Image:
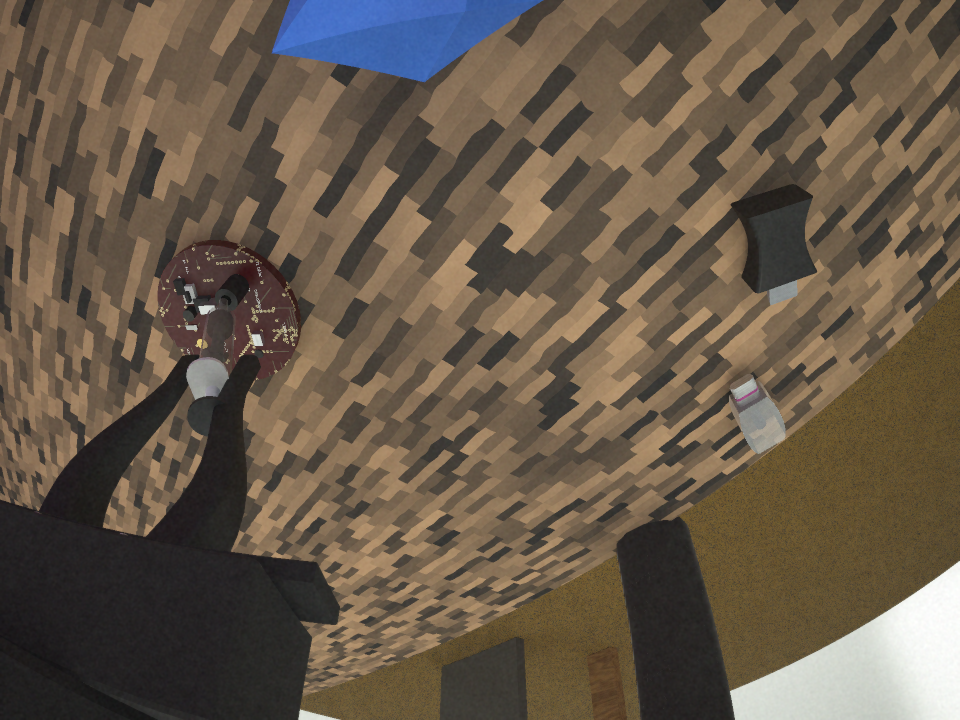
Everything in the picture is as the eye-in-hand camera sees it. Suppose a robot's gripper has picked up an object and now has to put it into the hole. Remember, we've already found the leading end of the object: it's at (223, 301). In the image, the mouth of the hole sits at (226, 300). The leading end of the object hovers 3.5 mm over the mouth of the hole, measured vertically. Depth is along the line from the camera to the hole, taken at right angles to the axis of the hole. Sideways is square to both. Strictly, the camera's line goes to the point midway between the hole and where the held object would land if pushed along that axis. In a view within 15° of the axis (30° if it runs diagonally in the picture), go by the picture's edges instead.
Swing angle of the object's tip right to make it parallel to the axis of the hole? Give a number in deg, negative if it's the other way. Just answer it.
+13

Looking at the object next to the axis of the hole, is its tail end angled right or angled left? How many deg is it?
right, 13°

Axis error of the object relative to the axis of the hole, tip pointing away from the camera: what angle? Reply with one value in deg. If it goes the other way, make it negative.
+17

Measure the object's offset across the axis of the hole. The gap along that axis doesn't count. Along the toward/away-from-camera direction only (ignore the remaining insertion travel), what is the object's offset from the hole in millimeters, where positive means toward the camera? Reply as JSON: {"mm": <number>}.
{"mm": 1.1}

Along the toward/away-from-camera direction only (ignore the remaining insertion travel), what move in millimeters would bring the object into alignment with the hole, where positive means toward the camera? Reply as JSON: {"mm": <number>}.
{"mm": -1.1}

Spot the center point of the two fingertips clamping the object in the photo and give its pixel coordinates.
(221, 358)

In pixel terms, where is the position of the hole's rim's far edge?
(223, 303)

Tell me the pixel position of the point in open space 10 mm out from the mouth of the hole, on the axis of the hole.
(217, 311)

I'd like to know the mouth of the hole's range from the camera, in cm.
25.1 cm

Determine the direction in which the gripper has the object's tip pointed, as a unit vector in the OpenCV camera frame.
[-0.37, -0.55, 0.75]

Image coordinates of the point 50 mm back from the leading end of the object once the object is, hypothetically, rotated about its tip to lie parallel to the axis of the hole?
(176, 365)

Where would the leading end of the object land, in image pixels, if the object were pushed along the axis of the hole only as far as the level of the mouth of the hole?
(226, 298)
